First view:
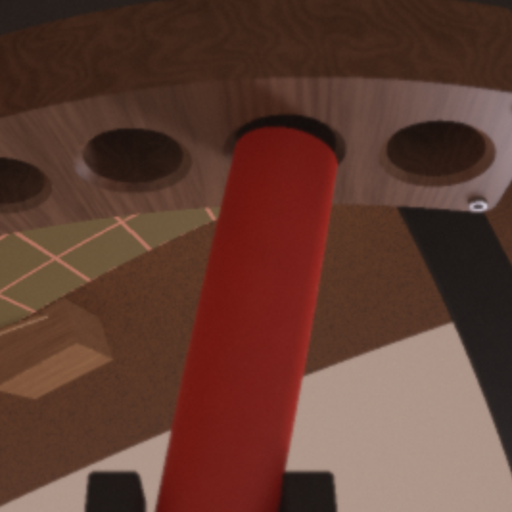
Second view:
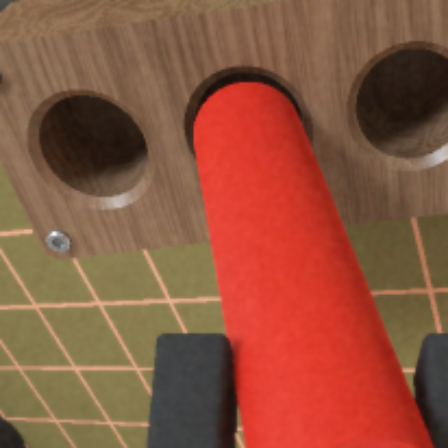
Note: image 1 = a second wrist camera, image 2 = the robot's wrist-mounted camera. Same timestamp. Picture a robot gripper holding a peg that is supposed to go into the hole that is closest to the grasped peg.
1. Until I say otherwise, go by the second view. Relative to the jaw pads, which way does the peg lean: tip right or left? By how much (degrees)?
left, 11°

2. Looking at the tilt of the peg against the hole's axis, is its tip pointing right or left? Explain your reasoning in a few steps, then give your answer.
Tip at (248, 136)
50 mm back along its center line: (285, 267)
If it were straight, that would be at (226, 269)
The difference has a component of 57.9 px right
At about 6.08 px/mm, that's 57.9 / 6.08 = 9.5 mm
Its tail end leans asin(9.5 / 50) = 11° that way, so its tip points left
Final answer: left
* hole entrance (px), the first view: (285, 151)
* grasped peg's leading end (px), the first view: (285, 159)
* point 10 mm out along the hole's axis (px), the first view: (287, 186)
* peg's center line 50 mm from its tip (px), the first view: (245, 361)
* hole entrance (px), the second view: (248, 131)
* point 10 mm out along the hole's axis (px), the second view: (245, 153)
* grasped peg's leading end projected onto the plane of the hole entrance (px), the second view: (249, 132)
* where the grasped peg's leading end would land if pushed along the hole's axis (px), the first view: (285, 151)

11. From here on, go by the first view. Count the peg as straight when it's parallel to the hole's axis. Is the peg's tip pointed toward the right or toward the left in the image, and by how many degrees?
Toward the right, 11°

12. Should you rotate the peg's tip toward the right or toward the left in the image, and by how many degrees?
Toward the left, 11°
